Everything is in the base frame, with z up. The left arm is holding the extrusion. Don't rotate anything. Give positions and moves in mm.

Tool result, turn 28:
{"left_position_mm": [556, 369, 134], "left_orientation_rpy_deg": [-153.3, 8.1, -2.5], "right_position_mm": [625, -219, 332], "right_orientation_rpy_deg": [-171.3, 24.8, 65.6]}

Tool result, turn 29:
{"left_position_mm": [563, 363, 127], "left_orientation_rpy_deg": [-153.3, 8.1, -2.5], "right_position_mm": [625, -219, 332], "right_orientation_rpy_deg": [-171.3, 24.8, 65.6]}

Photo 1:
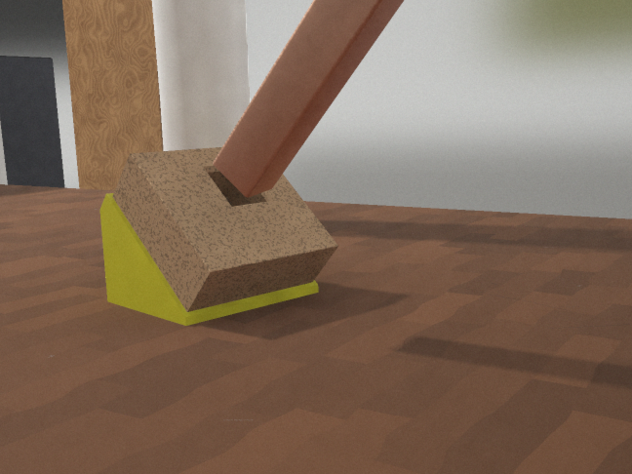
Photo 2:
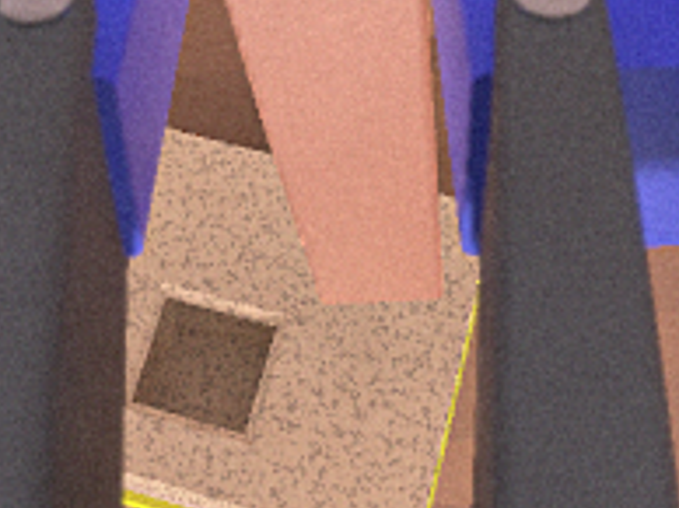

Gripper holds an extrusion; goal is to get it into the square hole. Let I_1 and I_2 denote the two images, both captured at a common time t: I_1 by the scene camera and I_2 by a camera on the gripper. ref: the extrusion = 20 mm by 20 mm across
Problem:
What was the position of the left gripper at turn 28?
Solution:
[556, 369, 134]
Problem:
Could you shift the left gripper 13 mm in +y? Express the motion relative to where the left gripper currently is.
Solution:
[0, 13, 0]
